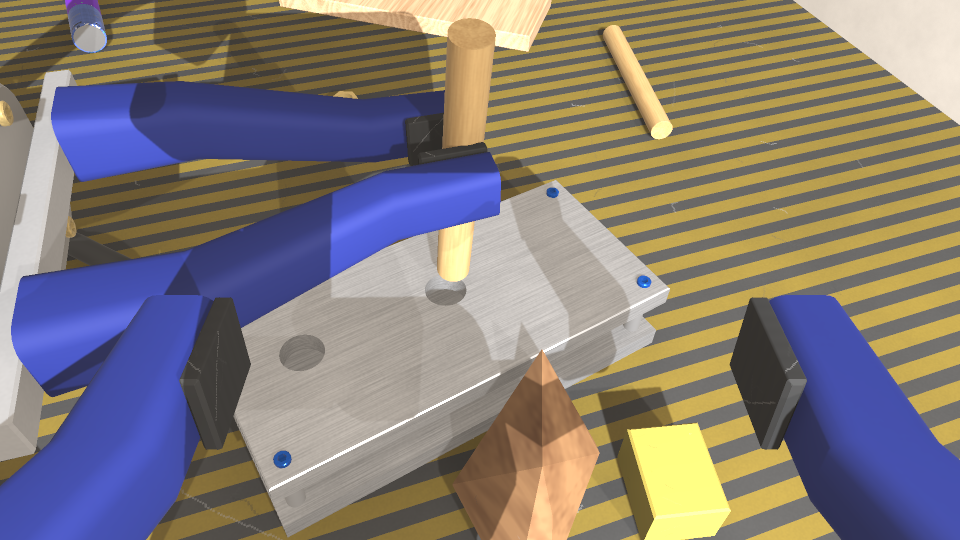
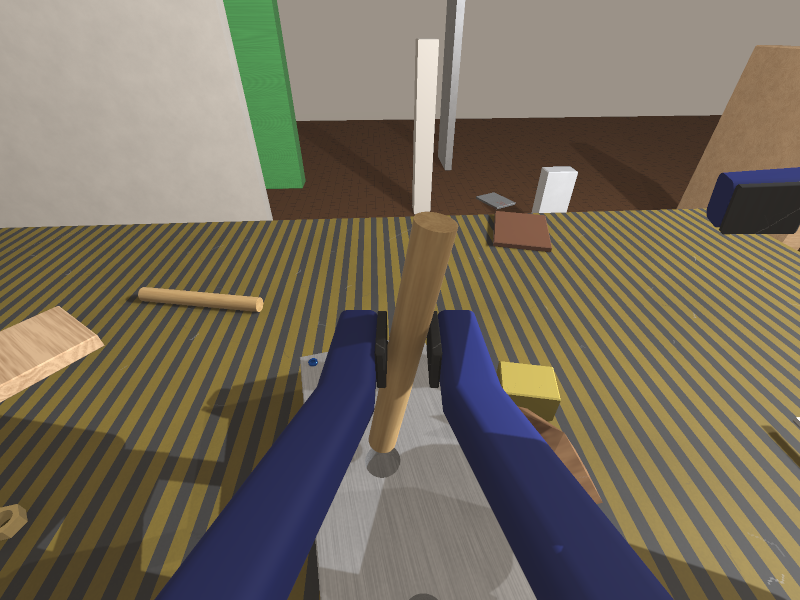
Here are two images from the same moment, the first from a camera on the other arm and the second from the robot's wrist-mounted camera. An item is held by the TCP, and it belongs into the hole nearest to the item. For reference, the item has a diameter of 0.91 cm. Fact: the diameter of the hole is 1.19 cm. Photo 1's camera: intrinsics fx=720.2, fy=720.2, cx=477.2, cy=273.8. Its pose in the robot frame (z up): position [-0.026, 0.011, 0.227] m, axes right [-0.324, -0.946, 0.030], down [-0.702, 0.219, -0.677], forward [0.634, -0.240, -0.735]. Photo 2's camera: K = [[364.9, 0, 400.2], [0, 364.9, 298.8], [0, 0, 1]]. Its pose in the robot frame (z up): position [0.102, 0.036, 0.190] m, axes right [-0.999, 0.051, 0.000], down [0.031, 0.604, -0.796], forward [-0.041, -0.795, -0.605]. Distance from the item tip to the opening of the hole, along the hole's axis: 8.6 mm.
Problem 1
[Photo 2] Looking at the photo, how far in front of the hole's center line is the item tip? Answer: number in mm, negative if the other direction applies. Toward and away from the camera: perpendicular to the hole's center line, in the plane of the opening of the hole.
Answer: -2.2

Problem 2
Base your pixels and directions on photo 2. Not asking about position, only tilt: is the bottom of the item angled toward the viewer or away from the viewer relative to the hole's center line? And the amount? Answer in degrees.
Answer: Away, 1.0 degrees

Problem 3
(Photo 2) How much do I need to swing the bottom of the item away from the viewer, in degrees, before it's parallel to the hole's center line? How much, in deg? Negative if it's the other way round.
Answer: -1.0

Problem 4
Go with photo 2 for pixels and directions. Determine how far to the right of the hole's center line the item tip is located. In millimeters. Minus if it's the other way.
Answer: 0.2

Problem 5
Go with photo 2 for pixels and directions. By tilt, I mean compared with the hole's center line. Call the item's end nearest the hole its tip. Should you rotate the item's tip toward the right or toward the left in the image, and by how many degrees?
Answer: Toward the right, 9.5°

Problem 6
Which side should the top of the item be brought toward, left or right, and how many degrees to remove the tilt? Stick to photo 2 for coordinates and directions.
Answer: Left, 9.5°
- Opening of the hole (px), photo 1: (445, 289)
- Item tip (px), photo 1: (453, 267)
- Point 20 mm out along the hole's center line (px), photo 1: (445, 240)
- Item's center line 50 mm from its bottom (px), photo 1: (463, 141)
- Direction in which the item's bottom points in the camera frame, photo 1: [-0.07, 0.55, 0.83]
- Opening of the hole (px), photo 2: (382, 460)
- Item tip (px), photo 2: (382, 440)
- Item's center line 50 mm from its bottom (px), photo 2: (409, 328)
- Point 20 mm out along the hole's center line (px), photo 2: (380, 425)
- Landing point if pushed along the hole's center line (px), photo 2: (383, 454)
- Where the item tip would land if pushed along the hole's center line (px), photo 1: (452, 288)

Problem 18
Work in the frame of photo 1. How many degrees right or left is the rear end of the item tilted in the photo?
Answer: 2.2° right.

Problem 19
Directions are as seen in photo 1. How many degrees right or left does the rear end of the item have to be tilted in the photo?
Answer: 2.2° left.
